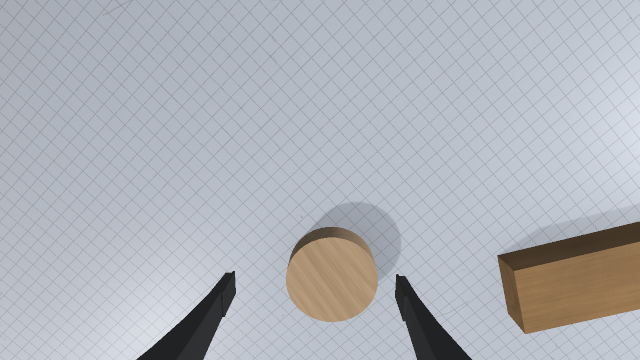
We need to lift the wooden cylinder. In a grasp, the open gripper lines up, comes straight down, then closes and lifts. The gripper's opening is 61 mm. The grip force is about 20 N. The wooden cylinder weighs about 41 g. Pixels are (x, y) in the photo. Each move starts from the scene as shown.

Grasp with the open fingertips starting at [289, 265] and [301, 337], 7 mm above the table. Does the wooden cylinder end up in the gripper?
No.

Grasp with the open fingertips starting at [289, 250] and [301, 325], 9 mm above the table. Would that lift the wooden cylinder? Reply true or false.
false
